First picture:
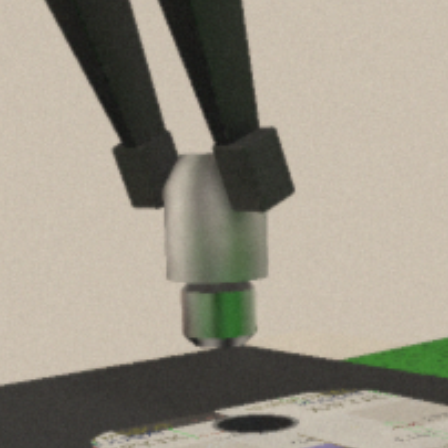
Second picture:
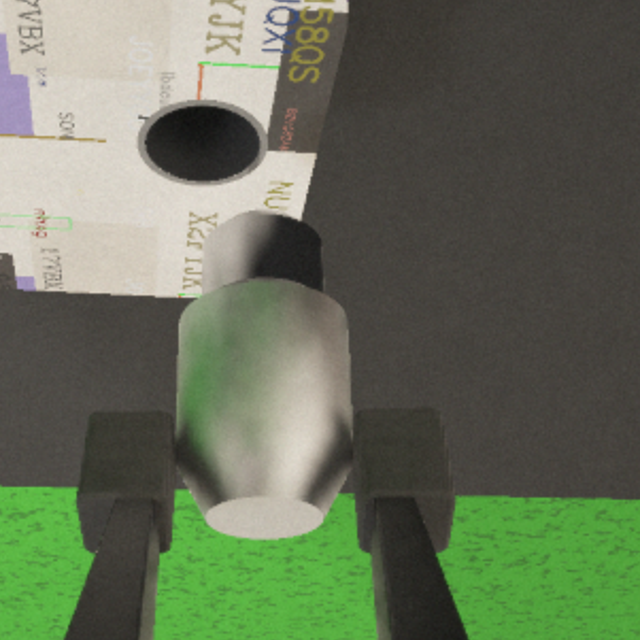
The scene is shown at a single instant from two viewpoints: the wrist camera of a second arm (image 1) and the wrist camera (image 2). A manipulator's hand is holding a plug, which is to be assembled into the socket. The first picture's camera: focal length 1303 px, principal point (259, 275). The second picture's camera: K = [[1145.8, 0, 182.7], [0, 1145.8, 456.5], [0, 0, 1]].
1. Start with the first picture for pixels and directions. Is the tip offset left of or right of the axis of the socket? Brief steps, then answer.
Tip at (220, 343), socket at (255, 423)
Gap along the axis ≈ 16.2 mm
Pushed straight in, it lands at (222, 419)
Its miss has a component of 32.4 px left
Scale that way ≈ 4.81 px/mm
Offset = 32.4 / 4.81 = 6.7 mm
So: left
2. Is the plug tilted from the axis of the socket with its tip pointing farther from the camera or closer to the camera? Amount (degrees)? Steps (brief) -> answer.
If it were straight, the plug would be seen about 81° from end-on
It's seen about 81° from end-on
Its tail end leans 81 - 81 = 0°
So: 0°
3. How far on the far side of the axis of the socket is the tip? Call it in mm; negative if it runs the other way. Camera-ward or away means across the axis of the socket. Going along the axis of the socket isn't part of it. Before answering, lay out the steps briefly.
The first picture: tip at (220, 343), socket at (255, 423)
The second picture: tip at (262, 234), socket at (202, 144)
Let g be the gap along the axis, d the offset away from the first picture's camera, and s the offset to the right in the first picture
s ≈ -6.7 mm
In the first picture it looks 16.9 mm out along the axis: 0.97 g + 0.23 d = 16.9
In the second picture it looks 8.0 mm across the axis (right is positive): 0.77 d - 0.63 s = 8.0
Solving: g = 16.3 mm, d = 4.9 mm
So: +4.9
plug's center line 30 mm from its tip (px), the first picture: (215, 200)
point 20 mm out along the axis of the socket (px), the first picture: (252, 328)
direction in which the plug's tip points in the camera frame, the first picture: [0.03, 0.99, 0.11]
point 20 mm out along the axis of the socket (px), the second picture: (200, 266)
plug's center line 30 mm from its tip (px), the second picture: (263, 443)
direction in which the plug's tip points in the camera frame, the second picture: [0.02, -0.91, 0.41]
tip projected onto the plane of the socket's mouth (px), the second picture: (261, 135)
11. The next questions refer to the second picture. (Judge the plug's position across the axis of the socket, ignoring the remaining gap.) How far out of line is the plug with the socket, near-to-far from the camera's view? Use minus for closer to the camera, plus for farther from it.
-1.8 mm
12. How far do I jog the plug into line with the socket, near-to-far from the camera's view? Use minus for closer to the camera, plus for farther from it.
+1.8 mm
